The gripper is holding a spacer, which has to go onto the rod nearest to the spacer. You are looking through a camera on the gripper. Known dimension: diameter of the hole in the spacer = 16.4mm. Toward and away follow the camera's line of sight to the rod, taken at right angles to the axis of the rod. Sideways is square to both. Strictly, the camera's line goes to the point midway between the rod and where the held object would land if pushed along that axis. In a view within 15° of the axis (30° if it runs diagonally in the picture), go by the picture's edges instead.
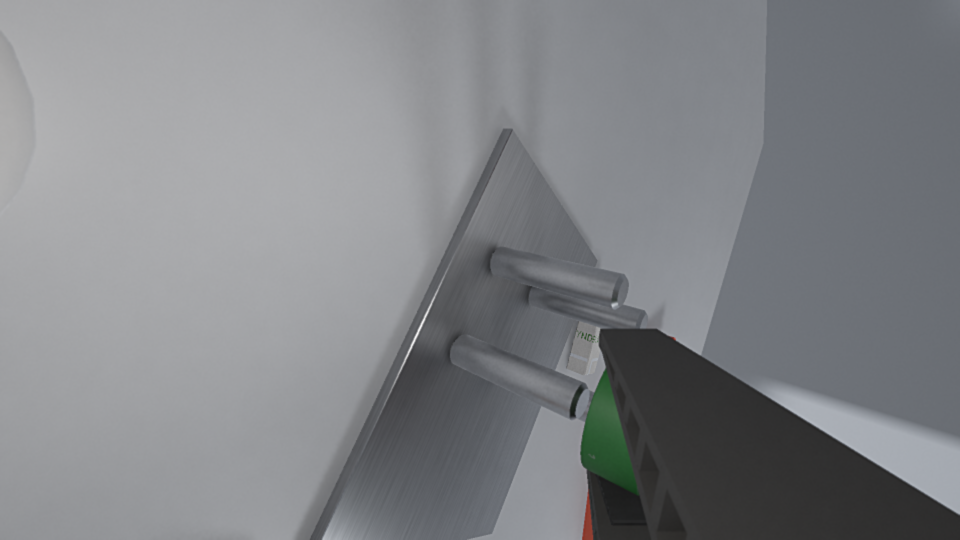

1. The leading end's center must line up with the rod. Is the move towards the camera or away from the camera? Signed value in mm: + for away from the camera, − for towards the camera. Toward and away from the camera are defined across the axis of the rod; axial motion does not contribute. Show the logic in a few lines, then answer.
Leading end at (604, 407), rod at (582, 403)
Gap along the axis ≈ 7.3 mm
Pushed straight on, it lands at (580, 397)
Its miss has a component of 4.5 px towards the camera
Scale that way ≈ 1.14 px/mm
Offset = 4.5 / 1.14 = 3.9 mm
=> 3.9

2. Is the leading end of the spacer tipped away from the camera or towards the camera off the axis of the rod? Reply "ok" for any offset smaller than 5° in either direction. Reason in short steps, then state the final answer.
If it were straight, the spacer would be seen about 75° from end-on
It's seen about 78° from end-on
Its back end leans 78 - 75 = 3° away from the camera, so its leading end points towards the camera
=> ok

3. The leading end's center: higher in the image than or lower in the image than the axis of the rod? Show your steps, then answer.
Leading end at (604, 407), rod at (582, 403)
Gap along the axis ≈ 7.3 mm
Pushed straight on, it lands at (580, 397)
Its miss has a component of 4.9 px up in the image
Scale that way ≈ 3.54 px/mm
Offset = 4.9 / 3.54 = 1.4 mm
=> Higher
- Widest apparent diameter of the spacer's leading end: 124 px
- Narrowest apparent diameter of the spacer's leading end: 27 px
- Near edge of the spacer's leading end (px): (590, 401)
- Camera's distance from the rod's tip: 12.9 cm
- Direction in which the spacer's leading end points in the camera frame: [-0.81, -0.22, 0.55]
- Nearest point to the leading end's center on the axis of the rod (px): (606, 414)
